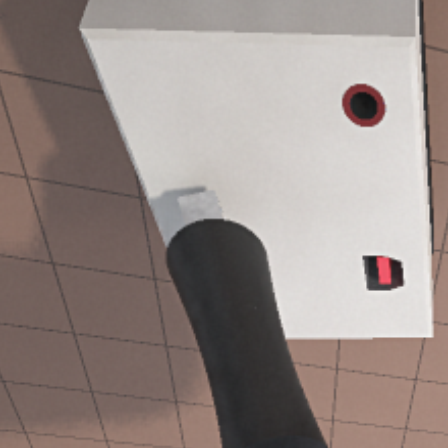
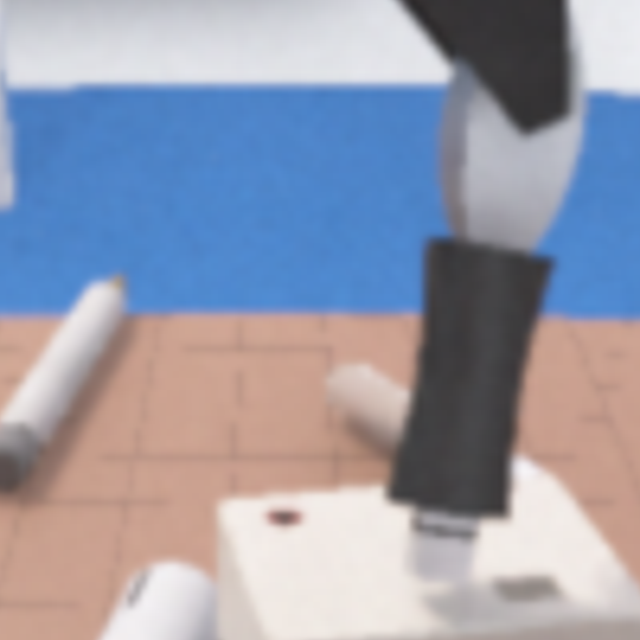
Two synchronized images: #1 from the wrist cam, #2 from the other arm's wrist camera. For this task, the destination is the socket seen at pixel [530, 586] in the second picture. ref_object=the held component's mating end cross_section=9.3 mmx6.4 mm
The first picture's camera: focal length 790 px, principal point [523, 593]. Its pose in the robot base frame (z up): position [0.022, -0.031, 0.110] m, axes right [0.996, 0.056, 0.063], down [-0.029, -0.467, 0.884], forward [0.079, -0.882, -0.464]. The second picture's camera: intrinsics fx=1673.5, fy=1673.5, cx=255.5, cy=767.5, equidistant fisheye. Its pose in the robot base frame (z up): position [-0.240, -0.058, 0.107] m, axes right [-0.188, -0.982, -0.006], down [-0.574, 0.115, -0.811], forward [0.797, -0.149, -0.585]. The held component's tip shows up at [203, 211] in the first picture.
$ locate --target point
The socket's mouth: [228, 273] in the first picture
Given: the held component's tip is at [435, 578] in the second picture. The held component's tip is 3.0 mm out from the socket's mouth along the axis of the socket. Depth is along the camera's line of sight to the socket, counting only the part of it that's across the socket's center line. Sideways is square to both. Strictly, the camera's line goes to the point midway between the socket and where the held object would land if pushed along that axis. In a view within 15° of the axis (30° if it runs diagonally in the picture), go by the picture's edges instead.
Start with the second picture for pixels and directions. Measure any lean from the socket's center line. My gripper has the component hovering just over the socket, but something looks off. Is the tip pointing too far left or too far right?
Too far left.
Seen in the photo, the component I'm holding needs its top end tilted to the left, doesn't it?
Yes
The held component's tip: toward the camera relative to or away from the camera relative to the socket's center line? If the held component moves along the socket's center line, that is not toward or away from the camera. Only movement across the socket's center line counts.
Toward
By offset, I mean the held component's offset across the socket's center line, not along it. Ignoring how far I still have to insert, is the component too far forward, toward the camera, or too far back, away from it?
It's too far forward.
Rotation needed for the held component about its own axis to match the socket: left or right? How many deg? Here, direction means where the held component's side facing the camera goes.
0.0 deg
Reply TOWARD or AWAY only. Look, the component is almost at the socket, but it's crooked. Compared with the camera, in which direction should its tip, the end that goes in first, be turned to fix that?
AWAY
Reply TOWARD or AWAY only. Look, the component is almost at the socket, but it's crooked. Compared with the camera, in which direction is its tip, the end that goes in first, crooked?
TOWARD
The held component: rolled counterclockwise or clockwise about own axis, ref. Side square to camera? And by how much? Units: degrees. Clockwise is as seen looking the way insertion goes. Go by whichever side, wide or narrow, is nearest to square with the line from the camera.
Can't tell exactly from this view: probably between 9.0 deg counterclockwise and 59.0 deg counterclockwise. A closer look or another angle would help.
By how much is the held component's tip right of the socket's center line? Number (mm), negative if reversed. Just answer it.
-15.0
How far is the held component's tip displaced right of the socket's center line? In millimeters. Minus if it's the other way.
-15.0
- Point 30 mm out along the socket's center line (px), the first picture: [210, 388]
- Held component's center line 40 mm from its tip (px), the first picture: [261, 404]
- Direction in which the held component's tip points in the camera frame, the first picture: [-0.34, -0.91, 0.22]
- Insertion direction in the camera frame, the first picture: [-0.06, -0.88, 0.46]
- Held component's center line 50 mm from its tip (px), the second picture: [488, 260]
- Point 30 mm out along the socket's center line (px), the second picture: [545, 413]
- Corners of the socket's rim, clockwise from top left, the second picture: [491, 578], [553, 572], [568, 595], [506, 601]
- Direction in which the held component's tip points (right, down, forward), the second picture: [-0.15, 0.95, 0.28]
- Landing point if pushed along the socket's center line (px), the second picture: [434, 595]
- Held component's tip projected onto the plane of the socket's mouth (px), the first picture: [205, 200]
